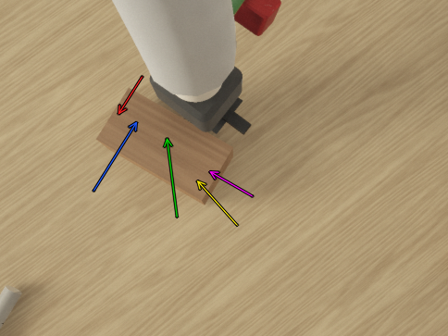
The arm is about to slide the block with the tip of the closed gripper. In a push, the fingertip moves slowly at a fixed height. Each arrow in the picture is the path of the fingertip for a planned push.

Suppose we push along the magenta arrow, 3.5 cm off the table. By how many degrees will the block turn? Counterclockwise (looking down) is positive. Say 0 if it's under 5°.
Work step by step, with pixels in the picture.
The push goes from [252, 196] to [210, 171].
In the picture, it goes mostly left.
The center of mass is at [167, 148].
The push's line passes through the center of mass.
Pushing left, through the center of mass, slides it with almost no turn.
Answer: 0
